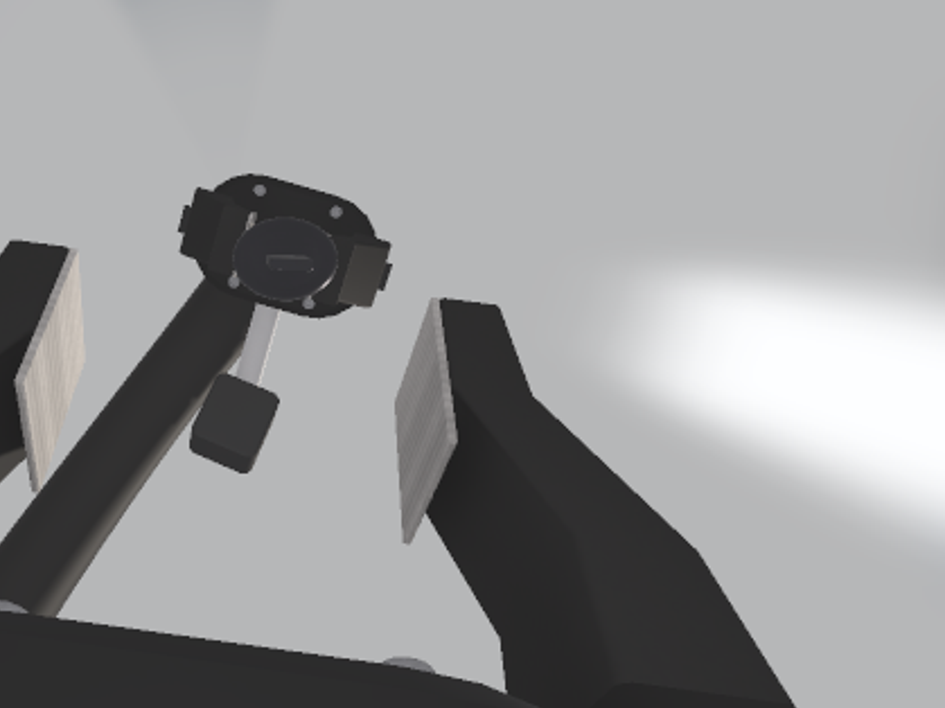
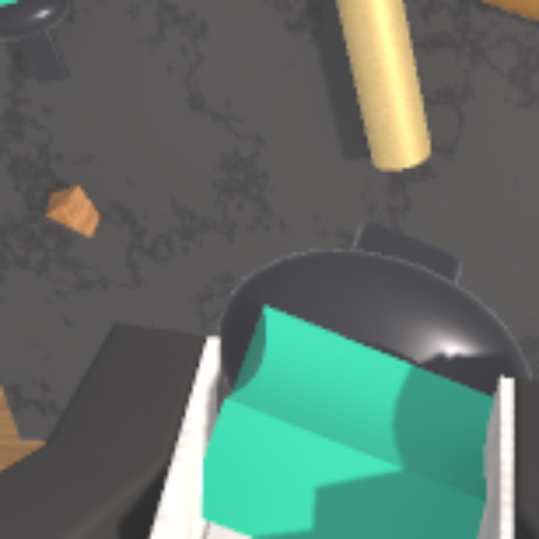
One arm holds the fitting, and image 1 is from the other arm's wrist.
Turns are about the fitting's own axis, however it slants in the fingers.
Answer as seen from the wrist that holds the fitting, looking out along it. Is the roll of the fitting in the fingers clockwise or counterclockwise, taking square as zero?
Clockwise
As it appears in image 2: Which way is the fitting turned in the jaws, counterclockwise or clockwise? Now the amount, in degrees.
13.5 degrees clockwise
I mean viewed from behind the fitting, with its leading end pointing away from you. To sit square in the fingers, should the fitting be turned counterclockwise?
Yes
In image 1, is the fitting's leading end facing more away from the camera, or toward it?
Toward
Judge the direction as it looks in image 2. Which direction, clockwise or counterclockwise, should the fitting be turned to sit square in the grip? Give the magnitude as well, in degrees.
13.5 degrees counterclockwise
